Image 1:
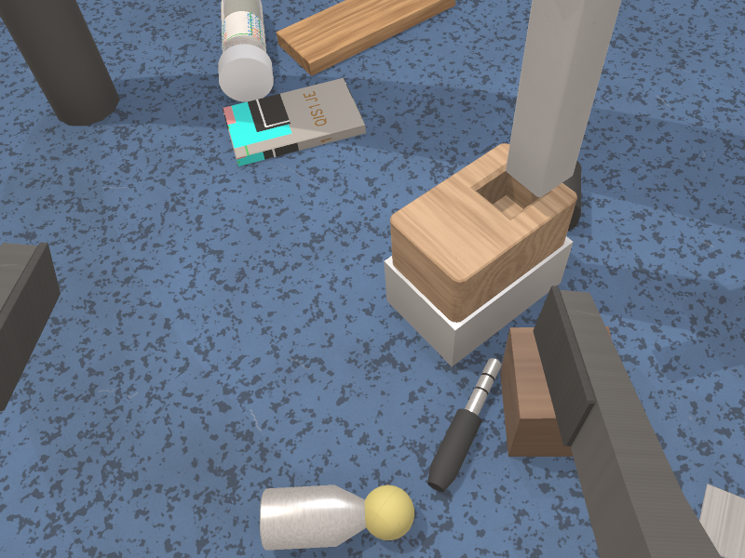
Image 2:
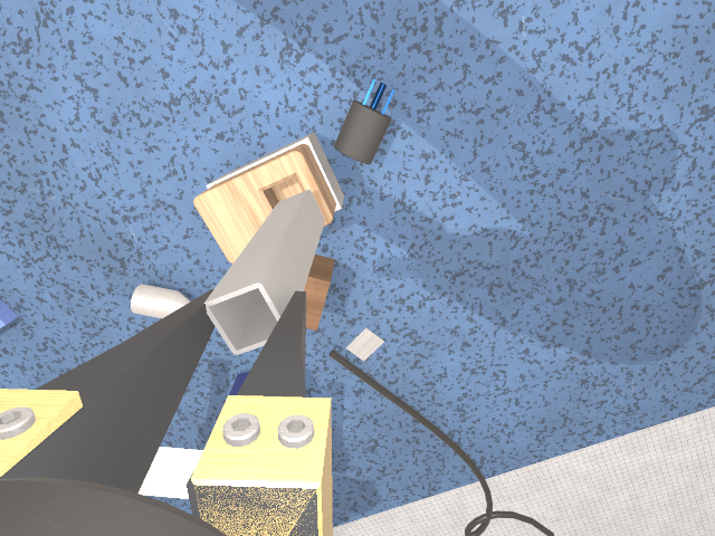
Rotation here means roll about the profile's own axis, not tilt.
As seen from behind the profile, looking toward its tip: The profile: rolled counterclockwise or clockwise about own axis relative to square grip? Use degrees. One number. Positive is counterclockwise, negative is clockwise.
+24
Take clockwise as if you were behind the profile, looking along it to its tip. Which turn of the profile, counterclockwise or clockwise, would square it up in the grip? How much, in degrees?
clockwise, 24°
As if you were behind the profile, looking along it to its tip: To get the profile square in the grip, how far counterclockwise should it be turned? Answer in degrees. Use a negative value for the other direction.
-24
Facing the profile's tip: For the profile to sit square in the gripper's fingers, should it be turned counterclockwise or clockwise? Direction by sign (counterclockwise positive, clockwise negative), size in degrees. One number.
+24
